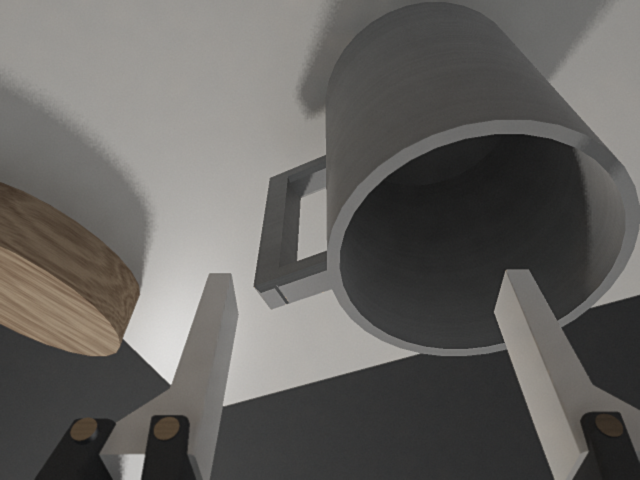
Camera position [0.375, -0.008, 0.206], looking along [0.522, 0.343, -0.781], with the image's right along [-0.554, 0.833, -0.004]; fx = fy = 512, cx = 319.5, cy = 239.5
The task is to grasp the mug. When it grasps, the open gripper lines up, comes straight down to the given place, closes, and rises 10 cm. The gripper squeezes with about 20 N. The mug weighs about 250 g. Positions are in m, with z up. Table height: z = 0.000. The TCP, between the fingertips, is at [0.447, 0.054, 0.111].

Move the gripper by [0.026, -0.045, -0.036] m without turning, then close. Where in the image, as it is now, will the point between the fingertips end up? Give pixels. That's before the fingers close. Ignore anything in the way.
[194, 203]

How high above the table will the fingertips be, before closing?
0.074 m

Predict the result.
A finger hits the mug on the way in.

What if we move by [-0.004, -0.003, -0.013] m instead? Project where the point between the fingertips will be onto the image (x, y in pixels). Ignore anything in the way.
[364, 245]

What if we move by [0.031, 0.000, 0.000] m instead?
[302, 356]

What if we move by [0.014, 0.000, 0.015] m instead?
[337, 370]
